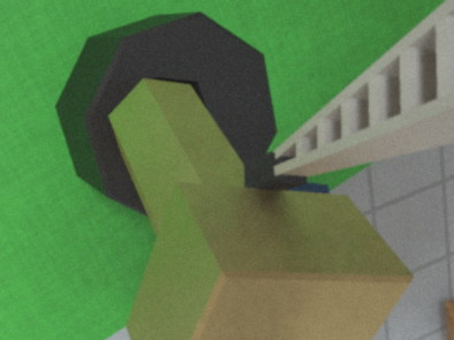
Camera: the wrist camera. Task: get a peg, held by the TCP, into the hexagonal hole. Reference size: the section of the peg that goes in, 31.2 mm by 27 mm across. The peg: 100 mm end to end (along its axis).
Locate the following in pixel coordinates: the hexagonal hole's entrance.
[170, 121]
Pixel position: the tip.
[155, 121]
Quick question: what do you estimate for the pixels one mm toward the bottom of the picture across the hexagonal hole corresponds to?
3.0
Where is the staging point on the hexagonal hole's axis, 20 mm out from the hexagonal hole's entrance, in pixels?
[196, 128]
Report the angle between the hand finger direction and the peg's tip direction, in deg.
44
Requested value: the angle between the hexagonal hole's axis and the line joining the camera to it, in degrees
24
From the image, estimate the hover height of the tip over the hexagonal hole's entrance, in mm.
12.4
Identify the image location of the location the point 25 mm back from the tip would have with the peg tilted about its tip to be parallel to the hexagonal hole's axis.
[187, 131]
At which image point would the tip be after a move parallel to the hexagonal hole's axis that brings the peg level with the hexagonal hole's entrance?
[141, 116]
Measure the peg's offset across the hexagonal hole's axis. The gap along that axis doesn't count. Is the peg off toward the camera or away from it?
toward
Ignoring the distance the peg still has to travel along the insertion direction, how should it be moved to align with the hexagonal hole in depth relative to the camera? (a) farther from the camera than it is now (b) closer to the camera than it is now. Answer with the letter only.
a
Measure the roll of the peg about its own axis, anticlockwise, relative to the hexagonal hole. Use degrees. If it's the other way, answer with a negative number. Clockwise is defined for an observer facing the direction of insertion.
-1
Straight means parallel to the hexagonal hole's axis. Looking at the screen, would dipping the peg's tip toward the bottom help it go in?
Yes
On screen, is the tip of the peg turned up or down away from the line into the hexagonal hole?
up
